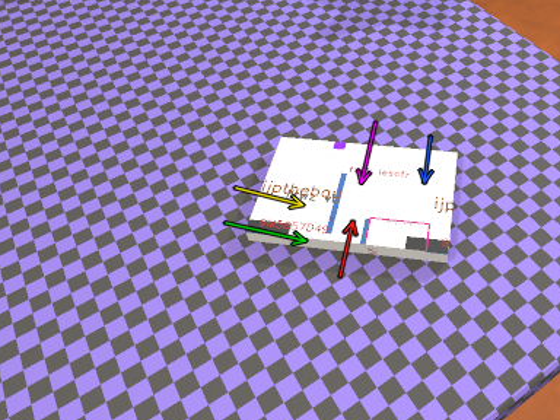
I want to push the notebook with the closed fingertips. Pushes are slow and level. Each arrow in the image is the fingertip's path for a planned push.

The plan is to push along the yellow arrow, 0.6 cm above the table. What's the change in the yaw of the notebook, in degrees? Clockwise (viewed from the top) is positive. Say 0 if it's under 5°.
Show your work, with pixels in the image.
The push goes from [235, 187] to [302, 204].
In the image, it goes mostly right.
The center of mass is at [357, 194].
The push's line passes below the center of mass.
Pushing right, below the center of mass, turns it counterclockwise.
Answer: -6
